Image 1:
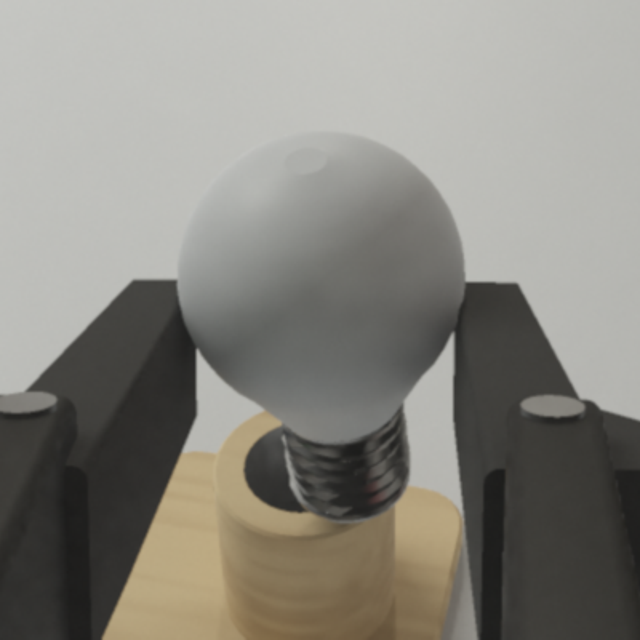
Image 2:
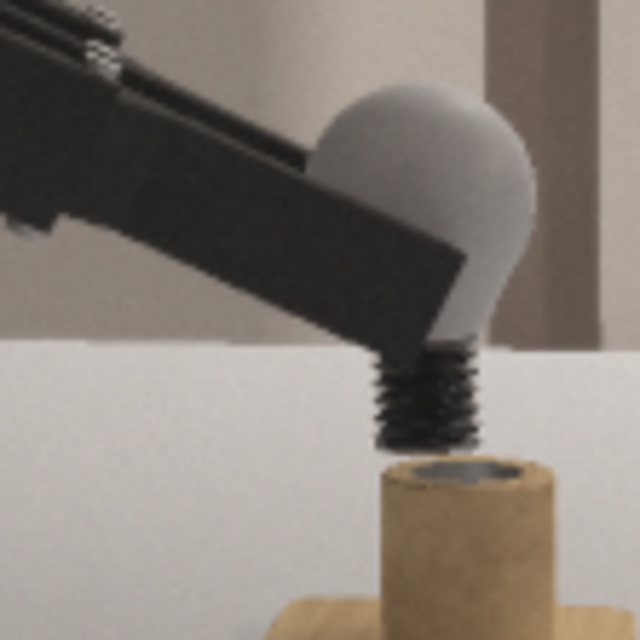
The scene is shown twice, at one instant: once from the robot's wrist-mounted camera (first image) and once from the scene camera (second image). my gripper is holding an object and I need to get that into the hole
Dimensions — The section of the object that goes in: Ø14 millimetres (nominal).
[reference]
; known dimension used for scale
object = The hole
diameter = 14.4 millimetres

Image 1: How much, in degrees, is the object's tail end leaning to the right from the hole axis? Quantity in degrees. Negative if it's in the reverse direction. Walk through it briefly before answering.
Leading end at [351, 477]
30 mm back along its center line: [323, 282]
If it were straight, that would be at [348, 276]
The difference has a component of 25.2 px to the left
At about 9.86 px/mm, that's 25.2 / 9.86 = 2.6 mm
Its tail end leans asin(2.6 / 30) = 5° that way, so its leading end points to the right
Answer: -5
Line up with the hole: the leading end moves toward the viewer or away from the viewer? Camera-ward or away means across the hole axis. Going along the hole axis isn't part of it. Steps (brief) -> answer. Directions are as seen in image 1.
Image 1: leading end at [351, 477], hole at [304, 465]
Image 2: leading end at [428, 449], hole at [467, 471]
Let g be the gap along the axis, d the offset away from image 1's camera, and s the offset to the right in image 1
s ≈ 5.4 mm
In image 1 it looks -1.7 mm out along the axis: 0.67 g + 0.74 d - 0.02 s = -1.7
In image 2 it looks 2.7 mm out along the axis: 0.98 g + 0.03 d - 0.19 s = 2.7
Solving: g = 4.0 mm, d = -5.8 mm
Answer: away
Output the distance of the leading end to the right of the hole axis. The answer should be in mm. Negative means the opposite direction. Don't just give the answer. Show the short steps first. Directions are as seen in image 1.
Leading end at [351, 477], hole at [304, 465]
Gap along the axis ≈ 4.0 mm
Pushed straight in, it lands at [352, 501]
Its miss has a component of 46.6 px to the right
Scale that way ≈ 8.56 px/mm
Offset = 46.6 / 8.56 = 5.4 mm
Answer: 5.4
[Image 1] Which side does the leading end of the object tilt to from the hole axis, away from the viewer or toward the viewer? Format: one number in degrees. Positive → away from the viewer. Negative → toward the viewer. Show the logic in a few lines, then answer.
Leading end at [351, 477]
30 mm back along its center line: [323, 282]
If it were straight, that would be at [348, 276]
The difference has a component of 3.9 px toward the viewer
At about 6.41 px/mm, that's 3.9 / 6.41 = 0.6 mm
Its tail end leans asin(0.6 / 30) = 1° that way, so its leading end points away from the viewer
Answer: 1
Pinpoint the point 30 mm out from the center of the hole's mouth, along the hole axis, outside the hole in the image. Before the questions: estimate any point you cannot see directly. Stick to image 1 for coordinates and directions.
[295, 272]
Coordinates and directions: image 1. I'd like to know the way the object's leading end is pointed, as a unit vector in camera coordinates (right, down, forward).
[0.07, 0.79, 0.60]
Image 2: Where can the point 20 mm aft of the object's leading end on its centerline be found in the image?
[422, 288]
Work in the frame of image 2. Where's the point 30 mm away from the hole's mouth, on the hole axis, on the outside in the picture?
[466, 234]
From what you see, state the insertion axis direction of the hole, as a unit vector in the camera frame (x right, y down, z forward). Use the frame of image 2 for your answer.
[0.01, 1.00, 0.10]
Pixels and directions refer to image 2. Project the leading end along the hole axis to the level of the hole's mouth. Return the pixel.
[428, 481]
